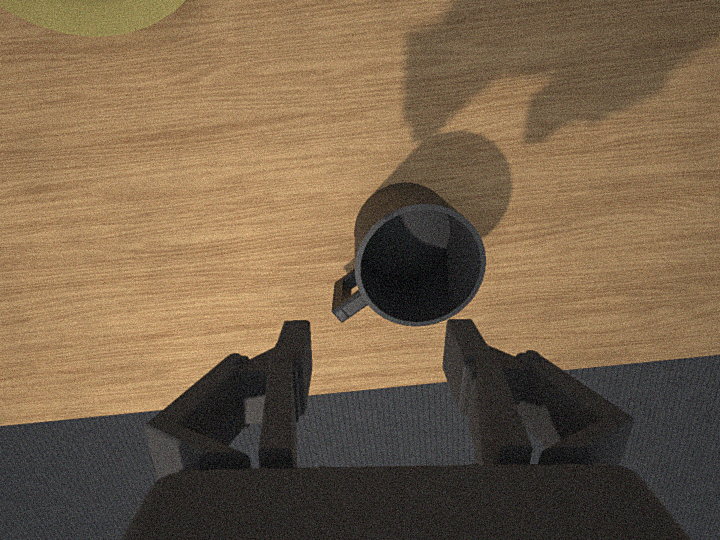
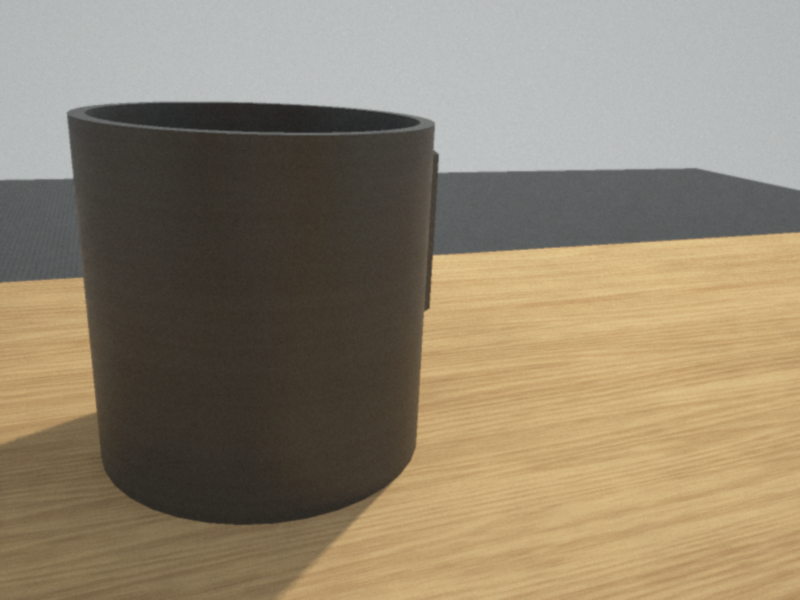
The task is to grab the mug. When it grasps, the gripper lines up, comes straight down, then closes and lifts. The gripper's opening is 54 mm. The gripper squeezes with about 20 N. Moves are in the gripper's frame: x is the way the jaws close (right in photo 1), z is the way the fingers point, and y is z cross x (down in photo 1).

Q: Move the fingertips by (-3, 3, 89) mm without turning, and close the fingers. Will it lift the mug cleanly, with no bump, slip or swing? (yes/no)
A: no

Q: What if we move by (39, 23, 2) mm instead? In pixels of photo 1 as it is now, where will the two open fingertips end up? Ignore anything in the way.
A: (405, 388) and (528, 386)

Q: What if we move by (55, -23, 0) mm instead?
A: (451, 294) and (589, 293)

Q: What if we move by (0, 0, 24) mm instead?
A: (316, 317) and (432, 316)

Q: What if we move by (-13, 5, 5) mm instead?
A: (283, 349) and (411, 348)

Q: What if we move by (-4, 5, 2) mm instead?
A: (304, 355) and (433, 353)

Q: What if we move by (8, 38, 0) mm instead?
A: (334, 419) and (455, 417)

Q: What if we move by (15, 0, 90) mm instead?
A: (349, 266) and (434, 265)

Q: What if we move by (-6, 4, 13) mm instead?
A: (301, 336) and (423, 335)
